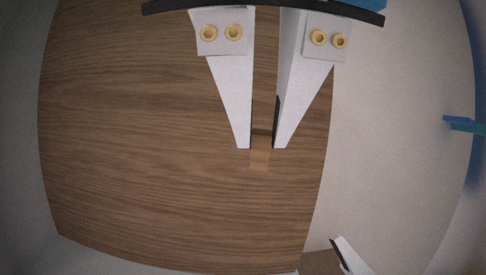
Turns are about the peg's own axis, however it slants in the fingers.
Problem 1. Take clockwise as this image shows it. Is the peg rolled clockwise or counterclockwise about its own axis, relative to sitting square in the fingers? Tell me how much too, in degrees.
11° clockwise
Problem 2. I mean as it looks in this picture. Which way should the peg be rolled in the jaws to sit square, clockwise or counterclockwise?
Counterclockwise
